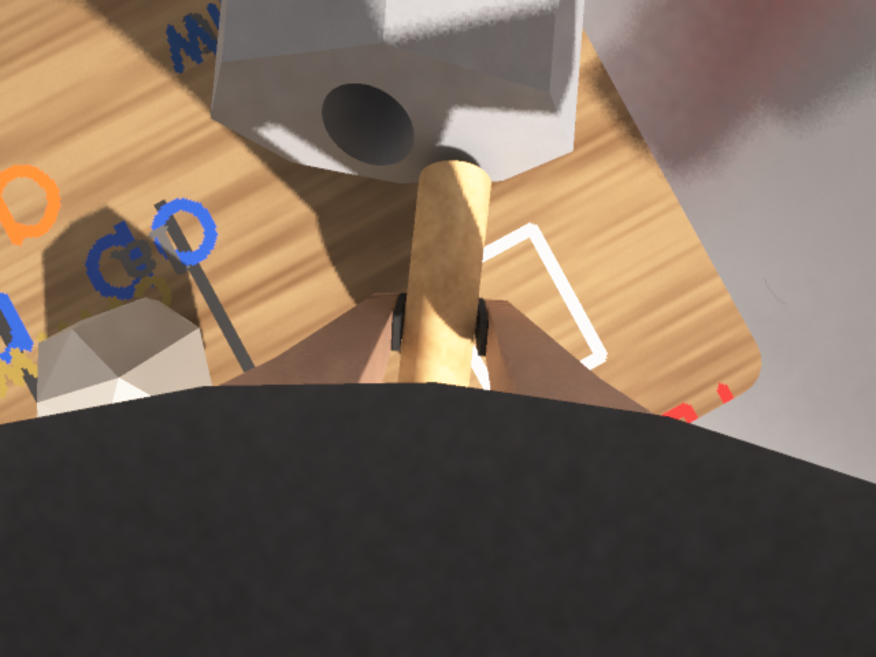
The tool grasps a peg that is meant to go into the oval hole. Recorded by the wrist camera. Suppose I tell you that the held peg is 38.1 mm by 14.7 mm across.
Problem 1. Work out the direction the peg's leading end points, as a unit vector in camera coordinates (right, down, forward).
[0.11, -0.99, -0.03]

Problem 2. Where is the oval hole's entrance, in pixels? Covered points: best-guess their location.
[369, 132]

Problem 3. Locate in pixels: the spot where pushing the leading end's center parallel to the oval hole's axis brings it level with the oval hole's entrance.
[455, 171]

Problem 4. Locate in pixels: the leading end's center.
[454, 183]

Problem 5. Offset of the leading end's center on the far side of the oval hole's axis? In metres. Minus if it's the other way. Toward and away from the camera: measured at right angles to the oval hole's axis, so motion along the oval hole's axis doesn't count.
+0.0185

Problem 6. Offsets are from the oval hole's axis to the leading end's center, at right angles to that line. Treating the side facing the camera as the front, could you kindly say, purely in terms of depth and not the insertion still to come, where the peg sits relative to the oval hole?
Behind it

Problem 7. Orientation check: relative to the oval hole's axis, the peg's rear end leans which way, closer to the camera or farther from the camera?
farther

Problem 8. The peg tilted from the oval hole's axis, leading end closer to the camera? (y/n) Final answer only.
yes

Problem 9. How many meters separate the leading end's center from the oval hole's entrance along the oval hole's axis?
0.0025 m

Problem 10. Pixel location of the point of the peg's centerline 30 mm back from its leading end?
[439, 328]

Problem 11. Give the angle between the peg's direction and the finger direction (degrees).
76°

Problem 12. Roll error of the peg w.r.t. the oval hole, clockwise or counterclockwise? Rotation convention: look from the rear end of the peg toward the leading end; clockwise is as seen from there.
counterclockwise

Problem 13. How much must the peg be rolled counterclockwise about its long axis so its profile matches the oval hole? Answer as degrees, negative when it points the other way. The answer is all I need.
-2

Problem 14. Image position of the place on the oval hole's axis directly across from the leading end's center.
[368, 146]
